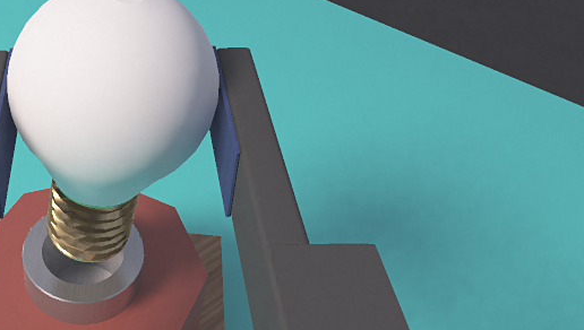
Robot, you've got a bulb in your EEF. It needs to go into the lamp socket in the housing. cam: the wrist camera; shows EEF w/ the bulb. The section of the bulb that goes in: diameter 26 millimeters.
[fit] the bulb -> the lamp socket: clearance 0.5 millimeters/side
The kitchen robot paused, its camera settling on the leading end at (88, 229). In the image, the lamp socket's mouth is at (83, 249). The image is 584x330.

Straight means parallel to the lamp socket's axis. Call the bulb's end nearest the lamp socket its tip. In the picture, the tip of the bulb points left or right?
left
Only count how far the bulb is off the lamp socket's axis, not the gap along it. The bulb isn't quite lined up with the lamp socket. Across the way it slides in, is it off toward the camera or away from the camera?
toward
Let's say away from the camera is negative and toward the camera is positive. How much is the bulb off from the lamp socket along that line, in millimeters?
+4.2 mm
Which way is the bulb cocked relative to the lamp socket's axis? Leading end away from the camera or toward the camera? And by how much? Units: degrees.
away, 1°
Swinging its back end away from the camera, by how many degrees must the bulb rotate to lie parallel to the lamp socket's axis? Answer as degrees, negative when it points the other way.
+1
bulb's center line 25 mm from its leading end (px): (97, 173)
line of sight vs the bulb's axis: 39°
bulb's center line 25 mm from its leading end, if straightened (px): (87, 171)
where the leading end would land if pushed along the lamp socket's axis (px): (88, 260)
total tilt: 7°
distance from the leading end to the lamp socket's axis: 4.5 mm
